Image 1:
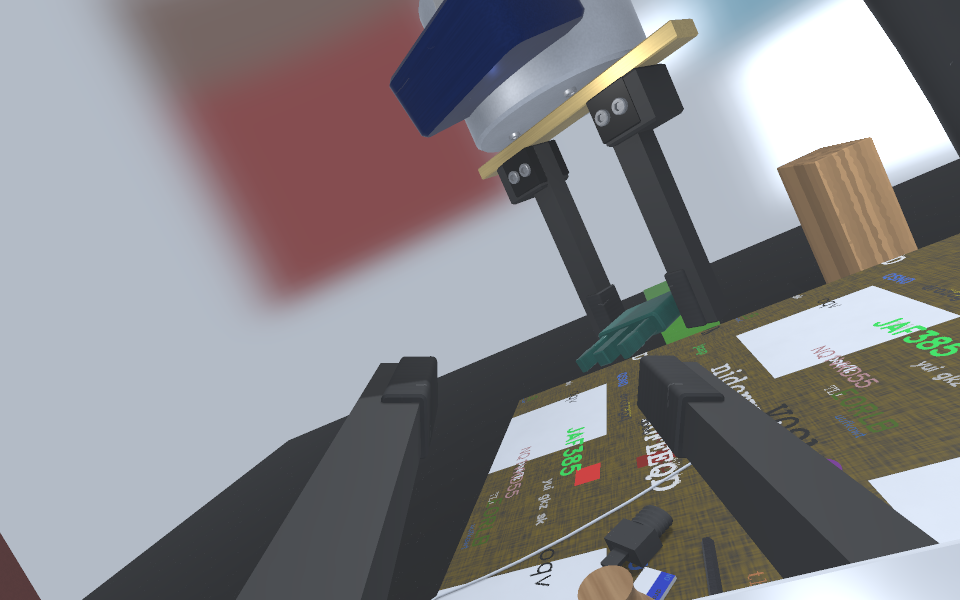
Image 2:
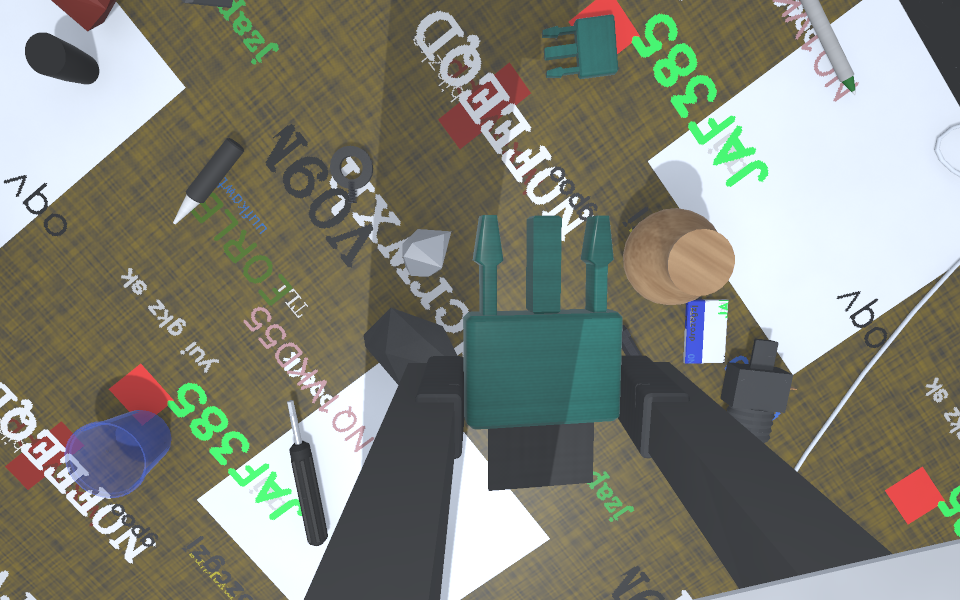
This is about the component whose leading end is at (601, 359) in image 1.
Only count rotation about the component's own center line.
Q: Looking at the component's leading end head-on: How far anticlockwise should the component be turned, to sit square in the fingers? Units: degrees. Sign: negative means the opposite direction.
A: -9
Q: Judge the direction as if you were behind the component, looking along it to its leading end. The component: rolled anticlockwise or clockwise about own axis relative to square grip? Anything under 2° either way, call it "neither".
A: clockwise
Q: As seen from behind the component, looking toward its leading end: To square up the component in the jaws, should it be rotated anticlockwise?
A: yes
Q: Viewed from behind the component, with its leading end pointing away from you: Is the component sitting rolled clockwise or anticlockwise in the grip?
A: clockwise
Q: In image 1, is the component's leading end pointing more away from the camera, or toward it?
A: toward
